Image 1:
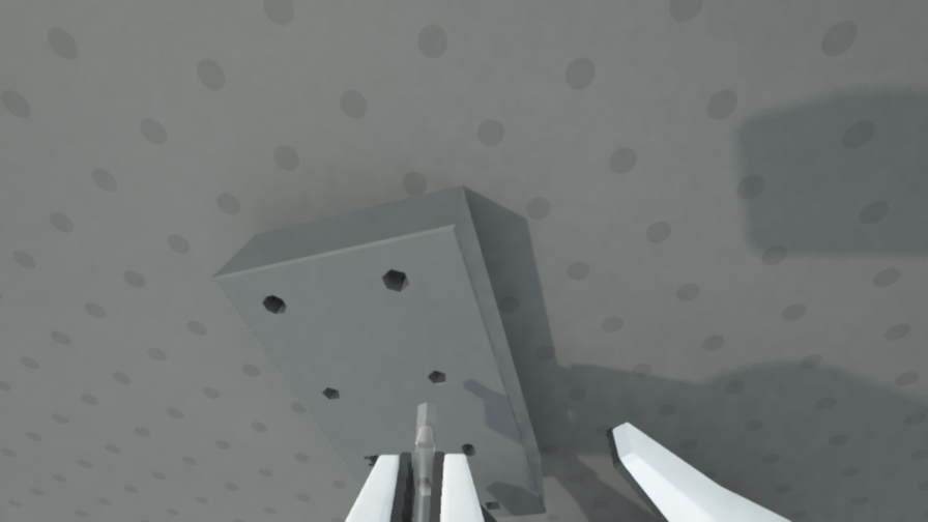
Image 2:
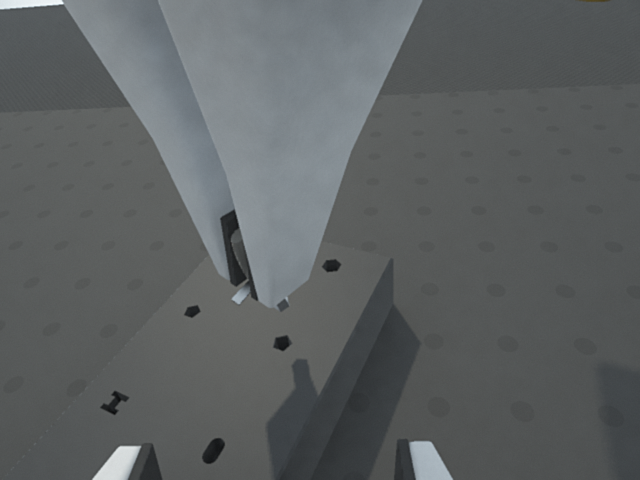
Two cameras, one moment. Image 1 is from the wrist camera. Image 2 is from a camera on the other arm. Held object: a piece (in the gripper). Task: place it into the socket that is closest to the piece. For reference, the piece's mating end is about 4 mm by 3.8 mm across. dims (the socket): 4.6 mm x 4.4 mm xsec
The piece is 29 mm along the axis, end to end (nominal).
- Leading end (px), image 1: (427, 406)
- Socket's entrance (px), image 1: (437, 377)
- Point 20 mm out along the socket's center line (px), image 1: (426, 453)
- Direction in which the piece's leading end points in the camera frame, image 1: [-0.01, -0.73, 0.68]
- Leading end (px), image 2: (282, 304)
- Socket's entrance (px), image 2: (282, 342)
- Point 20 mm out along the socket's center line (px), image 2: (267, 287)
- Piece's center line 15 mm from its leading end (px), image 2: (262, 271)
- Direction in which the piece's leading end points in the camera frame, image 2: [0.20, 0.57, 0.80]
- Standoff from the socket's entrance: 10.9 mm
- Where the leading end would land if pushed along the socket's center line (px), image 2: (288, 333)
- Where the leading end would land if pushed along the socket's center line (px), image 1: (433, 368)
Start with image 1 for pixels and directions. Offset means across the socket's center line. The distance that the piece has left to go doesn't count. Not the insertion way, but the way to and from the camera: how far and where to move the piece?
3.0 mm farther from the camera
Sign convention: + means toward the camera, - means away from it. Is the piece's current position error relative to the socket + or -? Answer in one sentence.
The error is +.
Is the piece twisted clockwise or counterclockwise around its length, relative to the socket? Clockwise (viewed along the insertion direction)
Clockwise
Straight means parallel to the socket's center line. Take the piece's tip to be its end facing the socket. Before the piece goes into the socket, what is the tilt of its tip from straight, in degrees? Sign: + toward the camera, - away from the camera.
+13.3°
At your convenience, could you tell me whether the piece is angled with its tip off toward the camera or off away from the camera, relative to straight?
Toward
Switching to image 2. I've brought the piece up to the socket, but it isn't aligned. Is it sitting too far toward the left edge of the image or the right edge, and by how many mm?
The right edge, 2.2 mm
